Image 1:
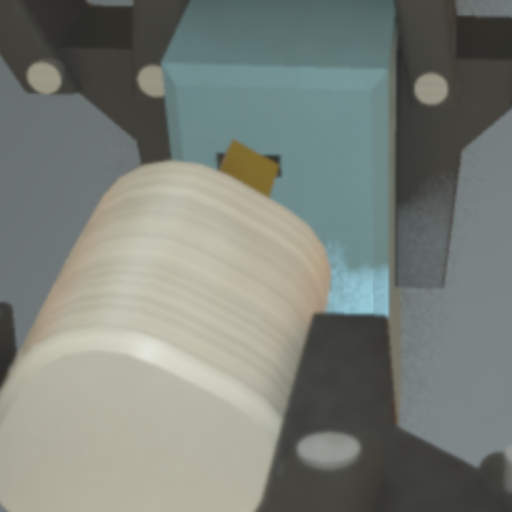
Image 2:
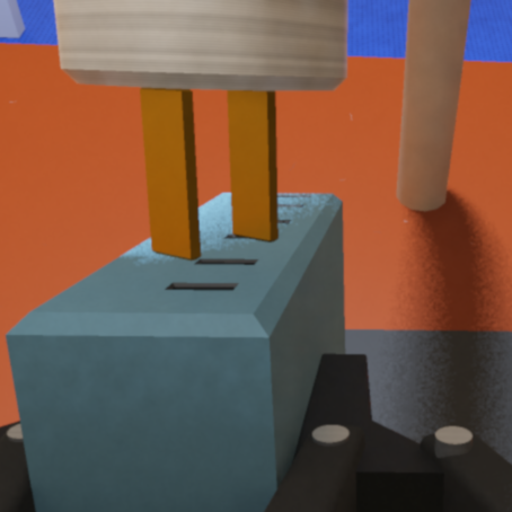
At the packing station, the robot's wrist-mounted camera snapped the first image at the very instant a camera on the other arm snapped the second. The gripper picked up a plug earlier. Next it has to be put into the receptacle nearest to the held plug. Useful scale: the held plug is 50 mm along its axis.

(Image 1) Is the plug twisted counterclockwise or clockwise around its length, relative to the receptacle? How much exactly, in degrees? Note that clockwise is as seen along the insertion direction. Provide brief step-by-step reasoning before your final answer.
Across its tip, its midline runs from (206, 179) to (251, 205)
Matched to the receptacle, that would run from (203, 191) to (254, 193)
So it's rolled about 32° clockwise
=> Clockwise, 32 degrees

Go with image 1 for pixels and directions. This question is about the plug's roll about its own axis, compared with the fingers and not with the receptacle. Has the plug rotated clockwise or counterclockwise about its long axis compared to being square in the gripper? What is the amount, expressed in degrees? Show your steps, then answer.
Across its tip, its midline runs from (206, 179) to (251, 205)
Square in the fingers, that would run from (203, 191) to (254, 193)
So it's rolled about 32° clockwise
=> Clockwise, 32 degrees

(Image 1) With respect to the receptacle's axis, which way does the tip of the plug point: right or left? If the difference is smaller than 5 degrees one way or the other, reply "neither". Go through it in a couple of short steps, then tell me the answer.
Tip at (229, 192)
30 mm back along its center line: (176, 339)
If it were straight, that would be at (184, 340)
The difference has a component of 7.7 px left
At about 9.83 px/mm, that's 7.7 / 9.83 = 0.8 mm
Its rear end leans asin(0.8 / 30) = 2° that way, so its tip points right
=> neither

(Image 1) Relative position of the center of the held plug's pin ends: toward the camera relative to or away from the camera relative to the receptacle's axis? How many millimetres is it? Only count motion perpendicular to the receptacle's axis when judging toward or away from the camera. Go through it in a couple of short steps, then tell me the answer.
Image 1: tip at (229, 192), receptacle at (251, 209)
Image 2: tip at (218, 247), receptacle at (215, 273)
Let g be the gap along the axis, d the offset away from image 1's camera, and s the offset to the right in image 1
s ≈ -3.2 mm
In image 1 it looks -1.2 mm out along the axis: 0.53 g + 0.84 d + 0.02 s = -1.2
In image 2 it looks 3.0 mm out along the axis: 0.97 g + 0.2 d + 0.13 s = 3.0
Solving: g = 4.4 mm, d = -4.1 mm
=> Toward, 4.1 mm

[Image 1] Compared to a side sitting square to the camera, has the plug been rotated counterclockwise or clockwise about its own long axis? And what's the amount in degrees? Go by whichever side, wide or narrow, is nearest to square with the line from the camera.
Clockwise, 11 degrees

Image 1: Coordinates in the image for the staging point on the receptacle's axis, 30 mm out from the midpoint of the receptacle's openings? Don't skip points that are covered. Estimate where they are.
(213, 352)

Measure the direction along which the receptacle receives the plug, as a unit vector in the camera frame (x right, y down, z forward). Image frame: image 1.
[0.02, -0.57, 0.82]

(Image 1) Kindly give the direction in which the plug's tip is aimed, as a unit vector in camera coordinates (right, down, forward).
[0.05, -0.57, 0.82]

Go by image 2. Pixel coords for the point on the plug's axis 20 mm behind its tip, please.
(210, 67)

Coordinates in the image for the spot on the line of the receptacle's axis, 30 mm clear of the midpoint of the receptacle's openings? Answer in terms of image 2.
(196, 15)

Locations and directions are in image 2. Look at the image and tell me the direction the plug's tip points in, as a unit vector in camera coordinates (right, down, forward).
[-0.03, 0.95, 0.32]

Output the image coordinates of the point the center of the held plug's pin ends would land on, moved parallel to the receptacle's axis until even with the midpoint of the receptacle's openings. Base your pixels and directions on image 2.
(220, 283)

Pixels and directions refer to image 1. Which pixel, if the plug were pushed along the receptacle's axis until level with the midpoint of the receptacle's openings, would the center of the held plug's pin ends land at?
(234, 174)
